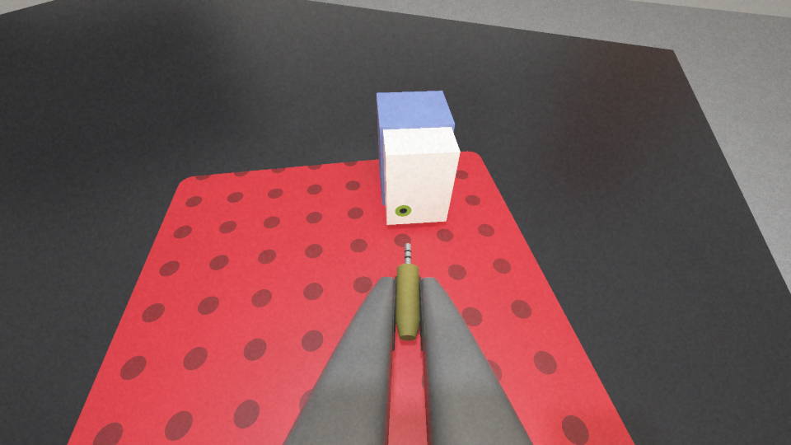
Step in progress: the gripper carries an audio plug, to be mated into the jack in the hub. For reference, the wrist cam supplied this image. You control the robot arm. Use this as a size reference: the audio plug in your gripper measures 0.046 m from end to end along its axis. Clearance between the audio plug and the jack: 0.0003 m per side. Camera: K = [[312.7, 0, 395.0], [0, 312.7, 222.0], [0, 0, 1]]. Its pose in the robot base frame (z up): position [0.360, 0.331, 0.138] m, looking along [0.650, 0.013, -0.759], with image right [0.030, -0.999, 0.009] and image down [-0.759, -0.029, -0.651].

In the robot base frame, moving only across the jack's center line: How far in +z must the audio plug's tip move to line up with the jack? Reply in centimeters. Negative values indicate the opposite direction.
+0.23

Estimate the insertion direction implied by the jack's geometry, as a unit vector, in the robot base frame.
[0.99, 0.12, 0.00]

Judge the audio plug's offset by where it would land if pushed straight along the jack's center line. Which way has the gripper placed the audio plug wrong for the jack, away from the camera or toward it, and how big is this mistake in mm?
Away from the camera, 2.3 mm.

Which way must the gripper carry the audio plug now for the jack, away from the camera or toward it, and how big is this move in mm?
Toward the camera, 2.3 mm.

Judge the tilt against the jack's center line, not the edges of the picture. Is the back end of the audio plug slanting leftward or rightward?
It slants leftward.

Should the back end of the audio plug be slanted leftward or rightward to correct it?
It should be slanted rightward.

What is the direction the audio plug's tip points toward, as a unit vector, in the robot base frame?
[1.00, 0.00, 0.04]

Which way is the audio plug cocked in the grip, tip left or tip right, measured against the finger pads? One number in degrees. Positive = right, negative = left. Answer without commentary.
0
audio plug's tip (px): (407, 244)
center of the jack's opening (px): (403, 210)
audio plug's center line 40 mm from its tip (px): (407, 324)
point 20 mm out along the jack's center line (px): (407, 240)
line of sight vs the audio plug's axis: 56 degrees
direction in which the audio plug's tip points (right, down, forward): [0.03, -0.78, 0.62]
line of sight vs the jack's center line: 48 degrees
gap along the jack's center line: 2.06 cm
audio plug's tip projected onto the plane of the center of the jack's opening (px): (403, 213)
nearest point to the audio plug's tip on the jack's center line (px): (407, 241)
